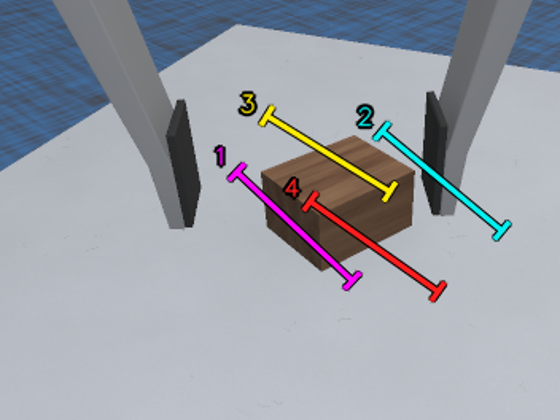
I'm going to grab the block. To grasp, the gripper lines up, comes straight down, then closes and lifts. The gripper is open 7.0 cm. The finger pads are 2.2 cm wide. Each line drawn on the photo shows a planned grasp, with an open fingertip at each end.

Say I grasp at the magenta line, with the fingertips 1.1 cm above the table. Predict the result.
It's held firmly, and lifts cleanly.
